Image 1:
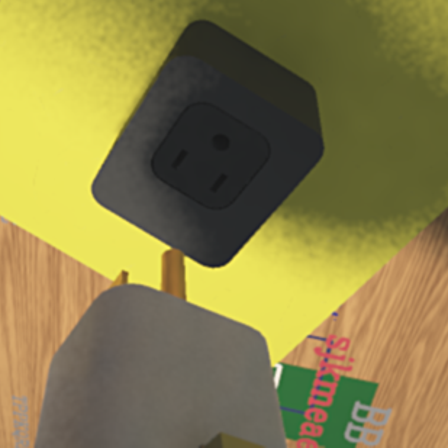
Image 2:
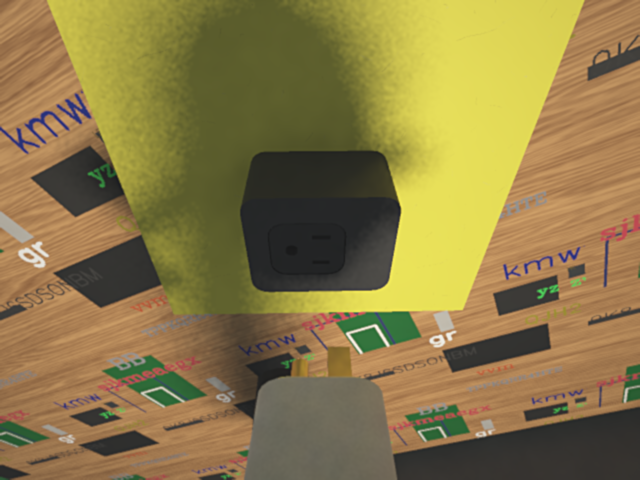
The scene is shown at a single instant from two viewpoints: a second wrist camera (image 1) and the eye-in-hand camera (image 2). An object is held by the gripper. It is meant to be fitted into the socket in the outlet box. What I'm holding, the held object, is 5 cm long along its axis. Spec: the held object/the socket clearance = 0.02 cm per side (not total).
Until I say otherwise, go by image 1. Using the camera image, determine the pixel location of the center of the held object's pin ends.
[158, 274]
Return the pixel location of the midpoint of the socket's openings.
[208, 158]
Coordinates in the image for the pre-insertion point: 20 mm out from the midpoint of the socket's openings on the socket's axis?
[199, 200]
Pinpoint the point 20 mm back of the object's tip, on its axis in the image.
[157, 363]
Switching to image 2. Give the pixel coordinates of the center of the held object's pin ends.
[320, 363]
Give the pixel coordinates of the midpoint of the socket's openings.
[307, 250]
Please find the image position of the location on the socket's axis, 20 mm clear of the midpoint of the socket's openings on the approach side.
[307, 290]
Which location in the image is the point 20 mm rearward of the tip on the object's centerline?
[320, 424]
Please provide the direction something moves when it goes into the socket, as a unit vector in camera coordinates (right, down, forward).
[-0.02, -0.67, 0.75]
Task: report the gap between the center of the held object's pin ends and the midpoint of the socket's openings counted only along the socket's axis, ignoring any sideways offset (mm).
44.9
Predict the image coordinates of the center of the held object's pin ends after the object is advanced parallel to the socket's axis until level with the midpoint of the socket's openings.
[317, 257]
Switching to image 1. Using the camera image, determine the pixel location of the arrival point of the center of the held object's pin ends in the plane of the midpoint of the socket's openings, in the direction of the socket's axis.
[190, 161]
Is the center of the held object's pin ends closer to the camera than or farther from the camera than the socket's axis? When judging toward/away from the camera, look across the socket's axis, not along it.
farther
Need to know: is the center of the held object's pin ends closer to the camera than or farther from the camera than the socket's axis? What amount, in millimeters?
2.5 mm farther
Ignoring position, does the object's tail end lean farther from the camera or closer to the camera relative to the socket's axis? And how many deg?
3° farther
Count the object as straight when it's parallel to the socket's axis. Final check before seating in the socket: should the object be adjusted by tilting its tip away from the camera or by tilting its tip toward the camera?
It should be adjusted by tilting its tip 3° away from the camera.
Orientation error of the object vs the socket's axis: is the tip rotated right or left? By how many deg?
12° left
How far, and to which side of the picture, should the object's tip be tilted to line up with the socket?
12° to the right
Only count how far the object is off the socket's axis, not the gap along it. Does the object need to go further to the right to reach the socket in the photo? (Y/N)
Y
